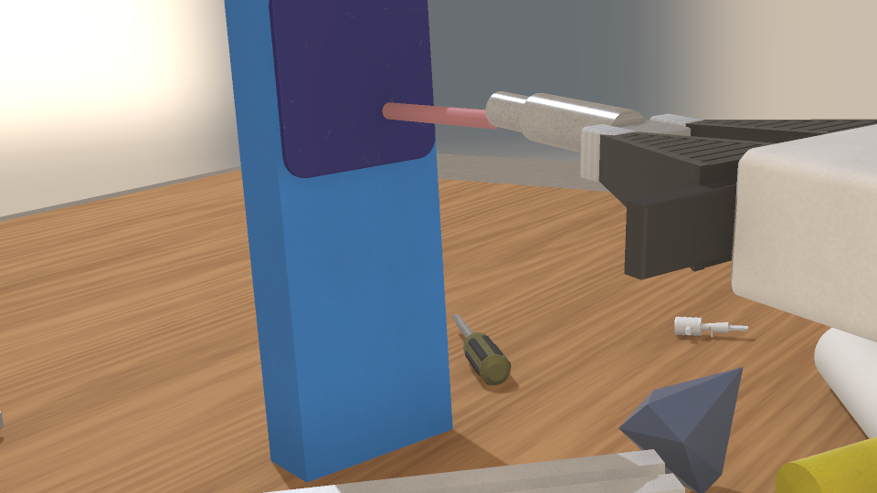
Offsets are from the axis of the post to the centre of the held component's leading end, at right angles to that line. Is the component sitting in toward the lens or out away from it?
in
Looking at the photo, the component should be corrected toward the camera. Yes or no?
No
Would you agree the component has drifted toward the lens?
Yes
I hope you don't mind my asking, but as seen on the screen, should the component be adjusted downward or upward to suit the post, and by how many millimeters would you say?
Downward, 3.8 mm
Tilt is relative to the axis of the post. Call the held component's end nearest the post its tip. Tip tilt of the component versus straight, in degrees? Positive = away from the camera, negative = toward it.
+3°
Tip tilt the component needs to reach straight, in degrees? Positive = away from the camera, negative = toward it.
-3°
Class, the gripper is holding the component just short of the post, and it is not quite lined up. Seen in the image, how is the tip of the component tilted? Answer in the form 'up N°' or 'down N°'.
up 5°
